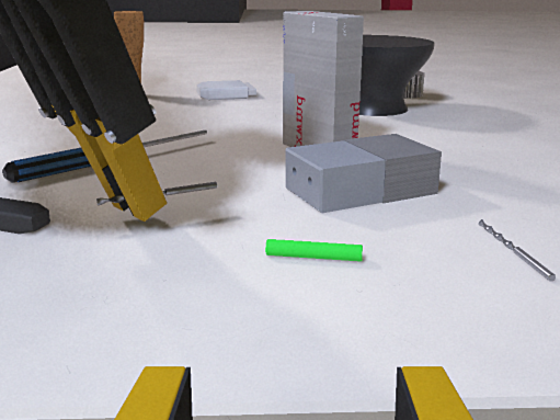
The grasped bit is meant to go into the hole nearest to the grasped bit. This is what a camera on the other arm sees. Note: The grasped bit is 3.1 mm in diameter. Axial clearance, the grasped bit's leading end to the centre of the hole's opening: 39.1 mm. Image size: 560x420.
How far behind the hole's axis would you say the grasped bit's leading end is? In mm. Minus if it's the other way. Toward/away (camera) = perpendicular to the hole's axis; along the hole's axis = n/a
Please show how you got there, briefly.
Leading end at (216, 184), hole at (294, 171)
Gap along the axis ≈ 39.1 mm
Pushed straight in, it lands at (294, 173)
Its miss has a component of 0.0 px toward the viewer
Scale that way ≈ 0.9 px/mm
Offset = 0.0 / 0.9 = 0.0 mm
So: 0.0
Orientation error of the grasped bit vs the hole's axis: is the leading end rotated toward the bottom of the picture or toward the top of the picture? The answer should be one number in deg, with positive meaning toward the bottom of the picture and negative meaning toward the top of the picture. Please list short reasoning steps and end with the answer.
Leading end at (216, 184)
50 mm back along its center line: (101, 201)
If it were straight, that would be at (101, 201)
The difference has a component of 0.0 px toward the top of the picture
At about 2.42 px/mm, that's 0.0 / 2.42 = 0.0 mm
Its back end leans asin(0.0 / 50) = 0° that way
So: 0
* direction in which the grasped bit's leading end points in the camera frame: [0.90, -0.14, 0.42]
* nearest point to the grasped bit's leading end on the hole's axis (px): (216, 182)
